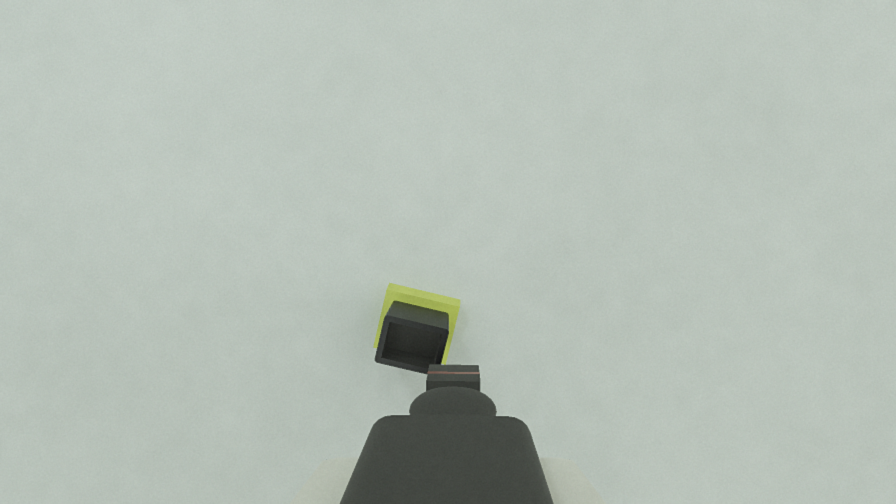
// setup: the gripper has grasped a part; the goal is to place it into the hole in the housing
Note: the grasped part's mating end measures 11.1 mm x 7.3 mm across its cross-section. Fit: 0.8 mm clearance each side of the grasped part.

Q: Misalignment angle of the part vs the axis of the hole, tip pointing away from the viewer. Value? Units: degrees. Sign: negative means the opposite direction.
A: 1.5
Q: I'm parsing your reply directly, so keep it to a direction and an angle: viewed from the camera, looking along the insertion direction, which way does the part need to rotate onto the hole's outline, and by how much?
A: clockwise 13.5°
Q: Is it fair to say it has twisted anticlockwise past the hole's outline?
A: Yes
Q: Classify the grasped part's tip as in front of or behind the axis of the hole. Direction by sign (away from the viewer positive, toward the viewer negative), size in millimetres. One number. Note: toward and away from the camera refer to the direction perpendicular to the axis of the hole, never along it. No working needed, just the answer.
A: 5.7
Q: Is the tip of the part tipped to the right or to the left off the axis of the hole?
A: Right
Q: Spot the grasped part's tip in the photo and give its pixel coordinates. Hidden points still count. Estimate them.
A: (454, 379)
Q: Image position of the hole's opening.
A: (411, 346)
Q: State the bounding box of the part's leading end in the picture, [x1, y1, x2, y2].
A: [430, 364, 477, 394]
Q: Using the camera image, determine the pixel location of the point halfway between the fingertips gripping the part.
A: (448, 467)
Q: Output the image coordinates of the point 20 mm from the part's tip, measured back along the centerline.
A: (452, 413)
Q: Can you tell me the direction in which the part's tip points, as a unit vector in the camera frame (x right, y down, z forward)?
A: [0.02, -0.07, 1.00]
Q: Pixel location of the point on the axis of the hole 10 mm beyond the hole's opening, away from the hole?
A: (408, 359)
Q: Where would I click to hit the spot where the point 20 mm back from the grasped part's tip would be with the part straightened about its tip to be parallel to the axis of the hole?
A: (455, 416)
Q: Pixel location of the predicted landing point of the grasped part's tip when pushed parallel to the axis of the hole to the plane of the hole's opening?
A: (453, 373)
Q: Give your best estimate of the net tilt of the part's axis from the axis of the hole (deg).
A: 2.2 degrees
